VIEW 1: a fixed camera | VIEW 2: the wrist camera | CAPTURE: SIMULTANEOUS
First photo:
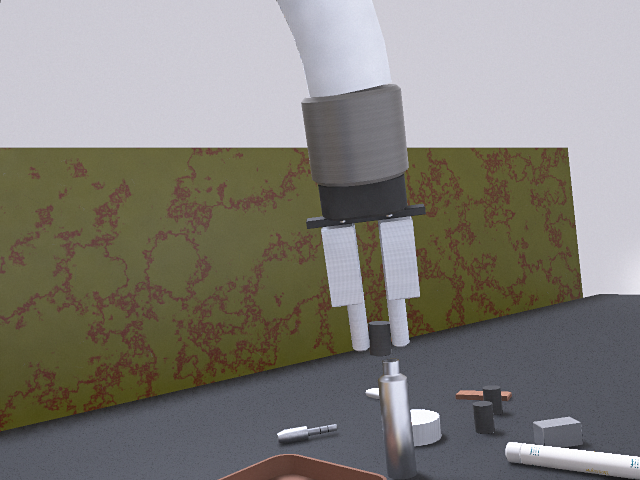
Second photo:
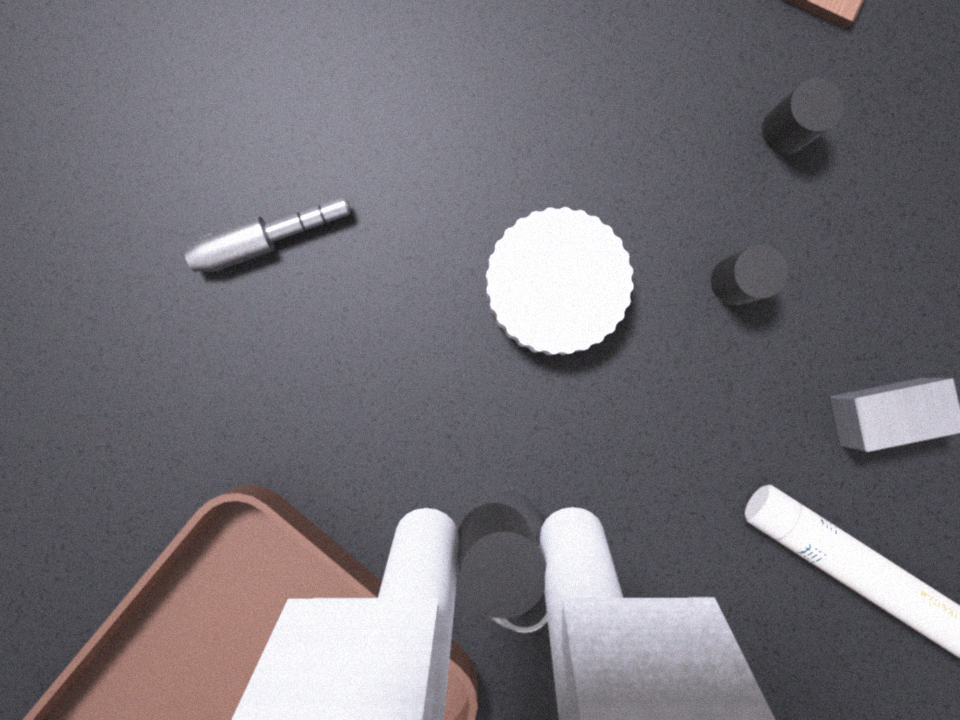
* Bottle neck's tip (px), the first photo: (390, 360)
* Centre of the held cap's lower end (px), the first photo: (380, 353)
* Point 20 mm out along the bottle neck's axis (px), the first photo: (387, 334)
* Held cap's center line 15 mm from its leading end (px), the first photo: (379, 335)
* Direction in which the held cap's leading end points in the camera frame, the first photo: [0.04, 1.00, 0.05]
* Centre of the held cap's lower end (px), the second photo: (494, 539)
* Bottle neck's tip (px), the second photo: (524, 603)
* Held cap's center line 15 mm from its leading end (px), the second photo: (499, 559)
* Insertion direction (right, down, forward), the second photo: [0.00, 0.02, 1.00]
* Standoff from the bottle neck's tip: 2.8 mm
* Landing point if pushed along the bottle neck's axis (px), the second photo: (493, 536)
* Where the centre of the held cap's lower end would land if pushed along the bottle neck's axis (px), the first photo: (380, 357)
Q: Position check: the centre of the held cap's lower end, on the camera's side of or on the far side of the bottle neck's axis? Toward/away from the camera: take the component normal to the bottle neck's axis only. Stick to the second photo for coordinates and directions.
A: Camera's side
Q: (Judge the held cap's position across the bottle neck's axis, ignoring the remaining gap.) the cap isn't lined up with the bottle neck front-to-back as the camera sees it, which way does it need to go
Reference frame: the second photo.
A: back, away from the camera
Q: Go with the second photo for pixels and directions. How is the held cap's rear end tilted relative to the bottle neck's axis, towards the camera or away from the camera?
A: Away
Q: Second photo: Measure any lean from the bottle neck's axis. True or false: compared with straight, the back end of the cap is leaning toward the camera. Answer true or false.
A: false
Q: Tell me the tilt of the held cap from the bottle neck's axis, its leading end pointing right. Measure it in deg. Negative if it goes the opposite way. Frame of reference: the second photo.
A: -3
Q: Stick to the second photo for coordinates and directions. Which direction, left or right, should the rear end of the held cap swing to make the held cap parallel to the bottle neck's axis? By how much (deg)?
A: 3° left
